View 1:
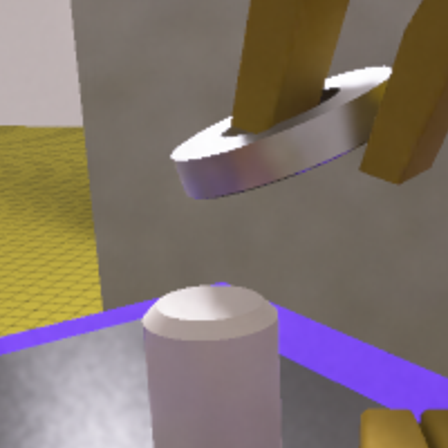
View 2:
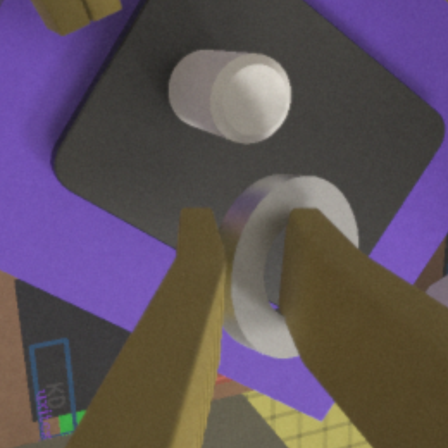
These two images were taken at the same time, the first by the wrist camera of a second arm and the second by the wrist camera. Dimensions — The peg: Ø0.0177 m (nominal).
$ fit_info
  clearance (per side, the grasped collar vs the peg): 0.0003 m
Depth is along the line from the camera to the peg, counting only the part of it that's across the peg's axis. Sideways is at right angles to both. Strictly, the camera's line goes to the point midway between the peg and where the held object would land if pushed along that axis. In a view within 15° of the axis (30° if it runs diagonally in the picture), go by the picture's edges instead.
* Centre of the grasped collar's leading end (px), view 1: (293, 151)
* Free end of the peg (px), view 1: (209, 302)
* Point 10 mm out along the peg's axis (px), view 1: (205, 225)
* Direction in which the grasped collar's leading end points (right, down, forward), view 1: [0.36, 0.85, 0.38]
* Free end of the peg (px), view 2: (255, 100)
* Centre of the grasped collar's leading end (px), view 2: (275, 262)
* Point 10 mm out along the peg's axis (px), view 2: (281, 106)
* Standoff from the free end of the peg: 13 mm
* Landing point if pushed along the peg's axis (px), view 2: (243, 240)
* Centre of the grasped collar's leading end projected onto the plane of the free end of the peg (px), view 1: (295, 242)

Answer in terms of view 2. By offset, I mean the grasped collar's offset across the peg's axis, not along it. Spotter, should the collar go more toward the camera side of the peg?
Yes

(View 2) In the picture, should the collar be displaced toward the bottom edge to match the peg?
No

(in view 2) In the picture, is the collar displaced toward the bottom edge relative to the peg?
Yes

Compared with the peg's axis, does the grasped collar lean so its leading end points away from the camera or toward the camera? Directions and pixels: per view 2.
Toward

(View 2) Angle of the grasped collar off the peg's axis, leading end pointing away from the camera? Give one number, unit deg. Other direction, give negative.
-13

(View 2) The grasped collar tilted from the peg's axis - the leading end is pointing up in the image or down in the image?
Down

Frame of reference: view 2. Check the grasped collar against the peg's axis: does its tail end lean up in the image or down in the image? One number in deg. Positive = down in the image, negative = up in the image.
-13

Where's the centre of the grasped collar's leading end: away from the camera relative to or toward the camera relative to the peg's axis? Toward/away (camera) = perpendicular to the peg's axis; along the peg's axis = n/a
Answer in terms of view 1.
Away

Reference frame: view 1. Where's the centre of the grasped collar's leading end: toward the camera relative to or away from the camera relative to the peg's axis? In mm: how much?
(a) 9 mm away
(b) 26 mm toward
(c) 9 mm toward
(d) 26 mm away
d
